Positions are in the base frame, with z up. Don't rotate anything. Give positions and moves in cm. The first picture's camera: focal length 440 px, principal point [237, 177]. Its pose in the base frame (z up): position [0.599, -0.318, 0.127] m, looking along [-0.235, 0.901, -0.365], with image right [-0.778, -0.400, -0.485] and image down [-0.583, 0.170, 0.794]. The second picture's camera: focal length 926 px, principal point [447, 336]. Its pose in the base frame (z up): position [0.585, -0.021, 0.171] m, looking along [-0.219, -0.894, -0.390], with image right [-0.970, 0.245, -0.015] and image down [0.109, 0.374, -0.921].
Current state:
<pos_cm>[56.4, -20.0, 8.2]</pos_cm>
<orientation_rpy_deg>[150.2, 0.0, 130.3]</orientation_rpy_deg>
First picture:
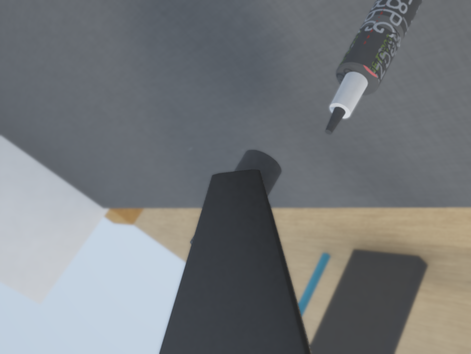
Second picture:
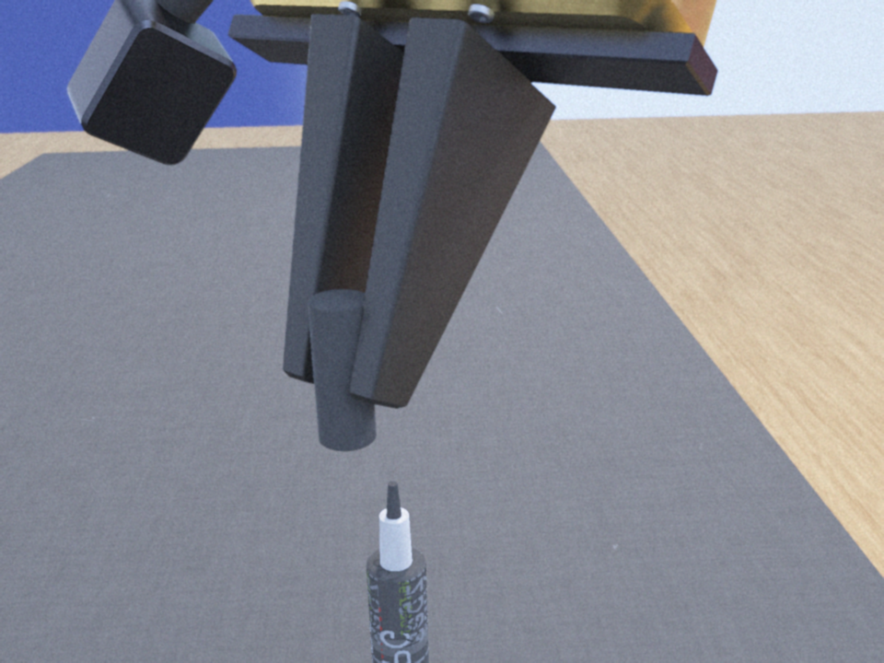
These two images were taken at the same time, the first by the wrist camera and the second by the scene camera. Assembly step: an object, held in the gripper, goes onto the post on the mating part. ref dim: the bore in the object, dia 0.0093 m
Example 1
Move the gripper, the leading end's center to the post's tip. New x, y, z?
[55.3, -20.8, 6.4]
